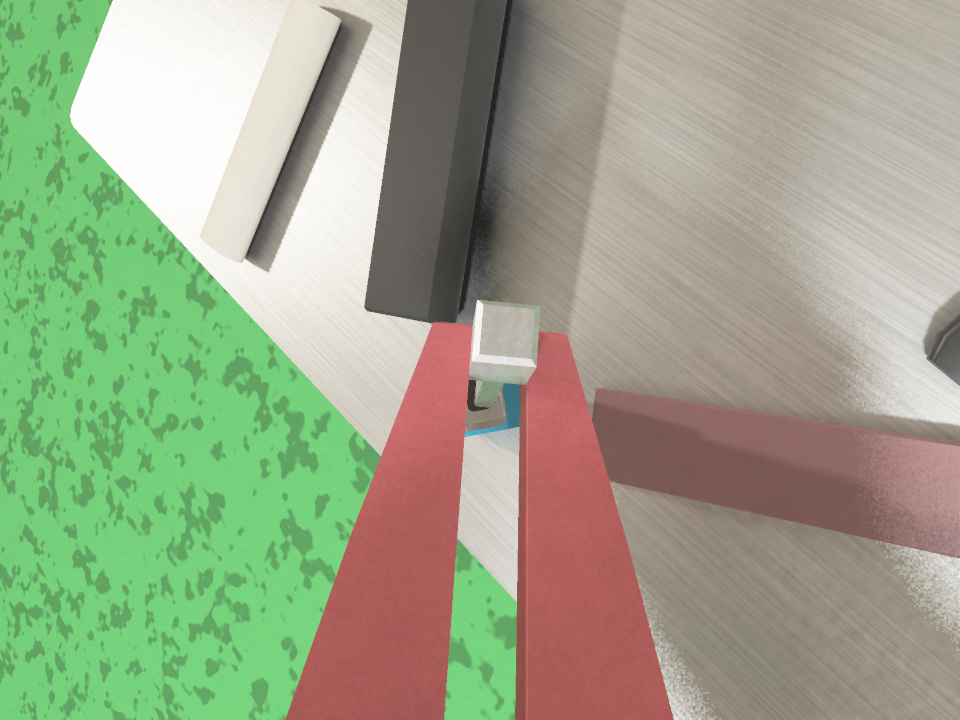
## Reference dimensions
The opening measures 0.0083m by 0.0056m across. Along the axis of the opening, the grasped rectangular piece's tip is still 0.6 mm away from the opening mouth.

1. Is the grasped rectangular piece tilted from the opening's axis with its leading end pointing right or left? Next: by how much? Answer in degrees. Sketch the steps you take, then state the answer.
Leading end at x=485, y=392
50 mm back along its center line: x=506, y=332
If it were straight, that would be at x=497, y=376
The difference has a component of 9.9 px right
At about 6.35 px/mm, that's 9.9 / 6.35 = 1.6 mm
Its back end leans asin(1.6 / 50) = 2° that way, so its leading end points left
Final answer: left, 2°

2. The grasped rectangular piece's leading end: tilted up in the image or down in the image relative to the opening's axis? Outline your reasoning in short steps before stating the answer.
Leading end at x=485, y=392
50 mm back along its center line: x=506, y=332
If it were straight, that would be at x=497, y=376
The difference has a component of 44.2 px up in the image
At about 6.33 px/mm, that's 44.2 / 6.33 = 7.0 mm
Its back end leans asin(7.0 / 50) = 8° that way, so its leading end points down in the image
Final answer: down

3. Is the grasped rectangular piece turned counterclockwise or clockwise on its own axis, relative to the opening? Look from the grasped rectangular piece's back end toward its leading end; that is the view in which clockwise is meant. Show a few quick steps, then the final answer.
Across its leading end, its midline runs from x=477, y=391 to x=493, y=392
Matched to the opening, that would run from x=477, y=393 to x=492, y=390
So it's rolled about 15° clockwise
Final answer: clockwise
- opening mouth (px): x=477, y=392
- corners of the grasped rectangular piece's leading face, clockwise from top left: x=478, y=377, x=494, y=379, x=492, y=406, x=475, y=404
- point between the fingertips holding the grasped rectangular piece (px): x=497, y=341
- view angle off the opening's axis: 3°
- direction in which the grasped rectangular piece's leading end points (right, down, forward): [-0.06, 0.24, 0.97]
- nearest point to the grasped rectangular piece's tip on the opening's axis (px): x=477, y=392
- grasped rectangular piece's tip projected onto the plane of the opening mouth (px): x=485, y=392
